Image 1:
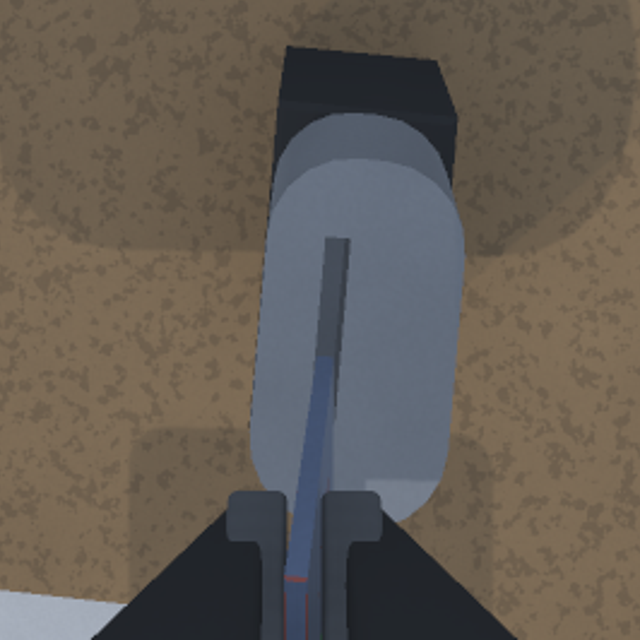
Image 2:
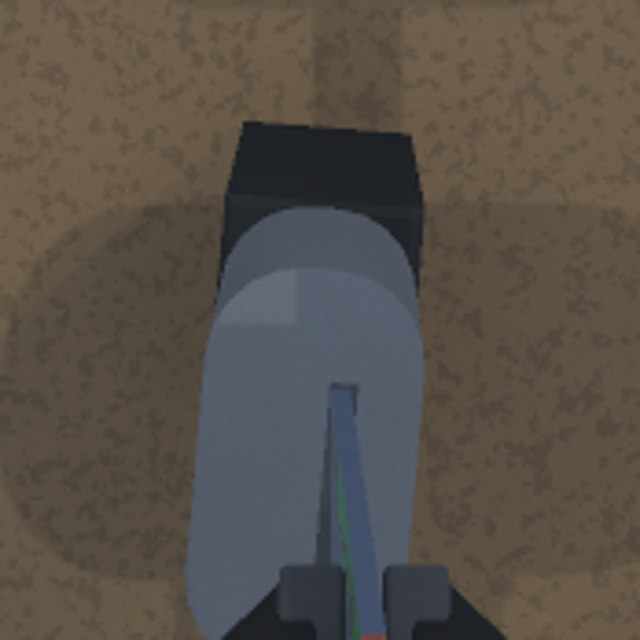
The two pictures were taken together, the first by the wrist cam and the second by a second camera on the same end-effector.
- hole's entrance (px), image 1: [330, 330]
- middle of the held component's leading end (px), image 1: [325, 453]
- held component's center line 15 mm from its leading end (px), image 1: [313, 555]
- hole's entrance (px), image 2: [335, 486]
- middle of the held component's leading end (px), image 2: [340, 495]
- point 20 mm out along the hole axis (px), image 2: [335, 624]
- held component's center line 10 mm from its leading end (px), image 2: [349, 567]
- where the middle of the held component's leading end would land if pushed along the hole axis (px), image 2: [340, 423]
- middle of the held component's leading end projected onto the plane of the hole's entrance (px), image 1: [325, 387]
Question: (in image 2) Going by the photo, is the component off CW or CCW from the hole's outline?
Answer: It's off 5° CCW.
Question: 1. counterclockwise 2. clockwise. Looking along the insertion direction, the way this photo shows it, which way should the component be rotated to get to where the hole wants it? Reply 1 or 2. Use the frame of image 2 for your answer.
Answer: 2
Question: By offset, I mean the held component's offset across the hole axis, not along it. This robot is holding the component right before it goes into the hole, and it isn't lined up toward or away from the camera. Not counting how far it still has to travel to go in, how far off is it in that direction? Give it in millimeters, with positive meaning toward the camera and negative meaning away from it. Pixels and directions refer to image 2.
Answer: +7.7 mm
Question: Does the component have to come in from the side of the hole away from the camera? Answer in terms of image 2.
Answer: No
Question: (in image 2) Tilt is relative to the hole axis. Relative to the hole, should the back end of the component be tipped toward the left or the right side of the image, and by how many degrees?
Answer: Toward the left side, 5 degrees
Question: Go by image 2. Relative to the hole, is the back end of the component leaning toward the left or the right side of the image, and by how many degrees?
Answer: Toward the right side, 5 degrees
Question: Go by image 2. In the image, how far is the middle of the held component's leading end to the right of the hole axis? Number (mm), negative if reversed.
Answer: 0.6
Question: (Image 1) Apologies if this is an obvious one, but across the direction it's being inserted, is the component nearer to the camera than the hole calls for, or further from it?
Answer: further
